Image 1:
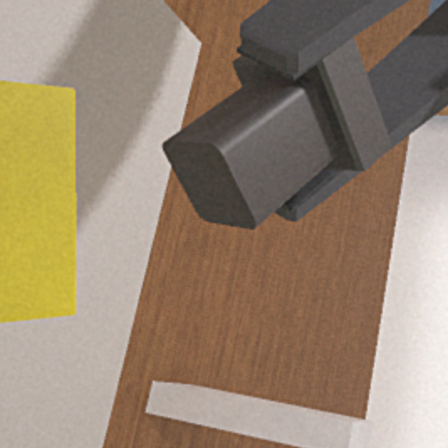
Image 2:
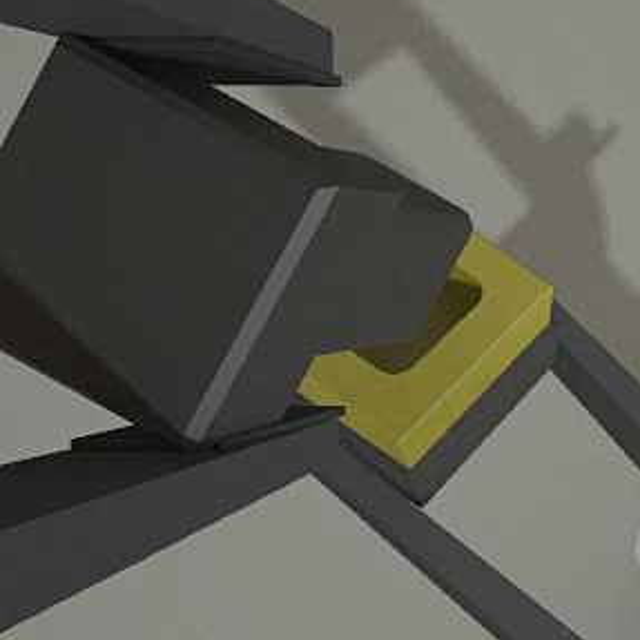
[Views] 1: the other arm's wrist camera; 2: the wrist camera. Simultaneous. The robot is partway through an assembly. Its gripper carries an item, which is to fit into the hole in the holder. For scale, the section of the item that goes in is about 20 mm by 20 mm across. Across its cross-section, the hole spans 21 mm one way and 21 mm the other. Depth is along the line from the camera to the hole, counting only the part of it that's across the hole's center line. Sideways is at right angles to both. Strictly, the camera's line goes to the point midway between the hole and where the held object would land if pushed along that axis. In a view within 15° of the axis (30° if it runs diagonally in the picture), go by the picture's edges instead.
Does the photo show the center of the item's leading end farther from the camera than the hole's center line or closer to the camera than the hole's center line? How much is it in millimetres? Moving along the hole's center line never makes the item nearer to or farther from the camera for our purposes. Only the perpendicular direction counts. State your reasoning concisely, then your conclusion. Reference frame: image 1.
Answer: Image 1: tip at [208, 185], hole at [42, 202]
Image 2: tip at [378, 247], hole at [393, 297]
Let g be the gap along the axis, d the offset away from image 1's camera, and s the offset downward in image 1
s ≈ -3.4 mm
In image 1 it looks 30.4 mm out along the axis: 0.96 g - 0.28 d = 30.4
In image 2 it looks 6.9 mm out along the axis: 0.4 g + 0.74 d + 0.53 s = 6.9
Solving: g = 30.3 mm, d = -4.6 mm
Final answer: Closer, 4.6 mm
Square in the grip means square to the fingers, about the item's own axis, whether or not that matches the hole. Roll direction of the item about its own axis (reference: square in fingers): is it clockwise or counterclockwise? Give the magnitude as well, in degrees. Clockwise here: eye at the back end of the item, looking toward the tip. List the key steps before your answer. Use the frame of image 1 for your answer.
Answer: Across its tip, its midline runs from [185, 141] to [229, 225]
Square in the fingers, that would run from [203, 148] to [212, 218]
So it's rolled about 29° clockwise
Final answer: Clockwise, 29°
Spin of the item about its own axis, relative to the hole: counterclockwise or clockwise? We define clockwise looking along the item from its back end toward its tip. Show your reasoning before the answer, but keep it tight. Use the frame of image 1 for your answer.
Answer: Across its tip, its midline runs from [185, 141] to [229, 225]
Matched to the hole, that would run from [182, 142] to [232, 226]
So it's rolled about 6° counterclockwise
Final answer: Counterclockwise
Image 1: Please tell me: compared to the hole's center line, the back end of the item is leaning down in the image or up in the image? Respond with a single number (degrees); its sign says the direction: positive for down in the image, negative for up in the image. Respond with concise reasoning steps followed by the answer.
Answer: Tip at [208, 185]
30 mm back along its center line: [302, 111]
If it were straight, that would be at [324, 187]
The difference has a component of 75.8 px up in the image
At about 4.45 px/mm, that's 75.8 / 4.45 = 17.0 mm
Its back end leans asin(17.0 / 30) = 35° that way, so its tip points down in the image
Final answer: -35
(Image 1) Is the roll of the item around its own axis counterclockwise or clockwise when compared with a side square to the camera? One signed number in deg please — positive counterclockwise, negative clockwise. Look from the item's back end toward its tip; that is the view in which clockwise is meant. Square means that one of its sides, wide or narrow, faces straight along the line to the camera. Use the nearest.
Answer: 24
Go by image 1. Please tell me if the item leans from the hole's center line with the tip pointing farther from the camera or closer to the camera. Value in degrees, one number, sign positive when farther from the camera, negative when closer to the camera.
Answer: -3
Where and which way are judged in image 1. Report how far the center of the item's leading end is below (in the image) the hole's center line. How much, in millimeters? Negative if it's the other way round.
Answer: -3.4
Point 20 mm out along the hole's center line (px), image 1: [149, 202]
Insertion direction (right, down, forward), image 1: [-0.77, 0.01, -0.63]
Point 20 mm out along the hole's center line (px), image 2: [378, 243]
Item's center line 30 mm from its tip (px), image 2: [203, 245]
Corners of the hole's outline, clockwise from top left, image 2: [285, 304], [389, 217], [492, 290], [396, 382]
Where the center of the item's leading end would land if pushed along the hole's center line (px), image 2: [401, 328]
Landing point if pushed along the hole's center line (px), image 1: [50, 182]
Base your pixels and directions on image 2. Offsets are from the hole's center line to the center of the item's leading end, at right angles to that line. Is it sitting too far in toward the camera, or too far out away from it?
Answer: Too far in toward the camera
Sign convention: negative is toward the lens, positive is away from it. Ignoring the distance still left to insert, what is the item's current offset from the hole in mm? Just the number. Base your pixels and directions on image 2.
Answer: -5.8
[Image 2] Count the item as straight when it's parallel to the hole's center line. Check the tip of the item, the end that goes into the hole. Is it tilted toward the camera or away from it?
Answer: Away from it
